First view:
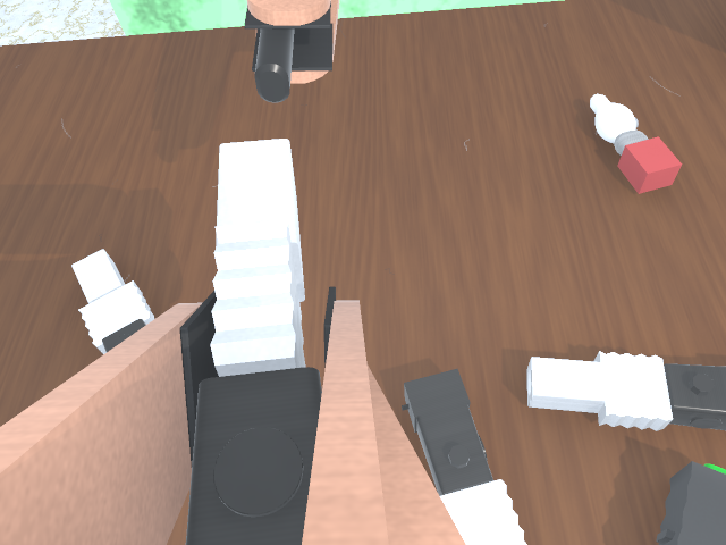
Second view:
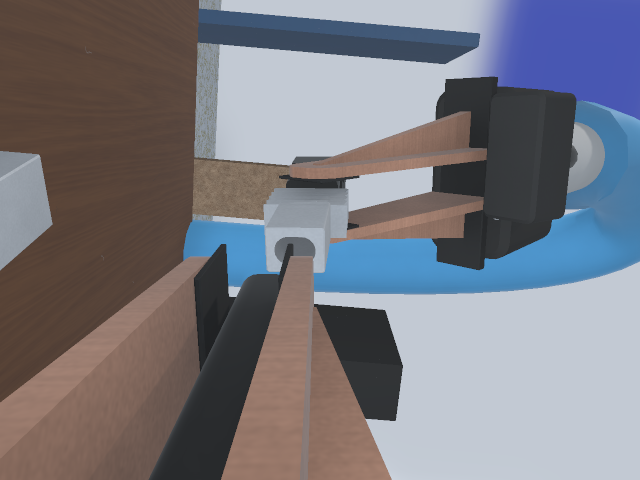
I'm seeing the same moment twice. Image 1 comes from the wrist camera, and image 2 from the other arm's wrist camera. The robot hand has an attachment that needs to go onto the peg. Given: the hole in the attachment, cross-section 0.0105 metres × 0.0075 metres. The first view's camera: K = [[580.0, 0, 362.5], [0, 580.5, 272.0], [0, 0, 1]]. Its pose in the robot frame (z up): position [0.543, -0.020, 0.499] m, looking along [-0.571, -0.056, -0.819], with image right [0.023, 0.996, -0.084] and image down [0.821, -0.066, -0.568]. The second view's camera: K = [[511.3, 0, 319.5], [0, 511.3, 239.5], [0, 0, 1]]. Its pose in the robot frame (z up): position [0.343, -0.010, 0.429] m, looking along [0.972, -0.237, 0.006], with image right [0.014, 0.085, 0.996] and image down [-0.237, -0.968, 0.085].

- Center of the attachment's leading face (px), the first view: (260, 172)
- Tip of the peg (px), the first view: (272, 87)
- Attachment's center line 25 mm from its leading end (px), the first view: (263, 279)
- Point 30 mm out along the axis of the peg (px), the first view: (261, 189)
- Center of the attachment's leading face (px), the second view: (294, 250)
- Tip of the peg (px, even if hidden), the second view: (267, 289)
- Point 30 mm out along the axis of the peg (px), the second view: (280, 250)
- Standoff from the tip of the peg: 29.2 mm
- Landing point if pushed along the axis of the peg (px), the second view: (286, 289)
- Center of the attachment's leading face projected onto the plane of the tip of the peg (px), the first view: (270, 72)
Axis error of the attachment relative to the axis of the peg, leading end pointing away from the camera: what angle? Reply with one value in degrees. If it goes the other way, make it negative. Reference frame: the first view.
5
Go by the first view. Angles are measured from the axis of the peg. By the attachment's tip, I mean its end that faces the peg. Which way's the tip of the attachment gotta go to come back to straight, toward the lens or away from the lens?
Toward
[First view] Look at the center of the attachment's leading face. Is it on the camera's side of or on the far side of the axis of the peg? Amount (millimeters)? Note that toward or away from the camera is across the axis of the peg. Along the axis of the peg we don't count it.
Camera's side, 3.7 mm
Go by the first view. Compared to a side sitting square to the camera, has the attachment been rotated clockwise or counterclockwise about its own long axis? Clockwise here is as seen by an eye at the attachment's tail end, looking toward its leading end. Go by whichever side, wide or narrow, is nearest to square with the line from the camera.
Counterclockwise
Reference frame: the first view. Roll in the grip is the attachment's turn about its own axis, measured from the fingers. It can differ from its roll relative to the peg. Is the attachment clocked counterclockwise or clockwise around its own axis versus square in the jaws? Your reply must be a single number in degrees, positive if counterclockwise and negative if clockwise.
0
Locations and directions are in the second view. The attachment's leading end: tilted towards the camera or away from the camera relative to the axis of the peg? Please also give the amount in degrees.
Away, 7 degrees
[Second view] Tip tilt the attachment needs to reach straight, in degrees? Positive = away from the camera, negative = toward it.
-7°
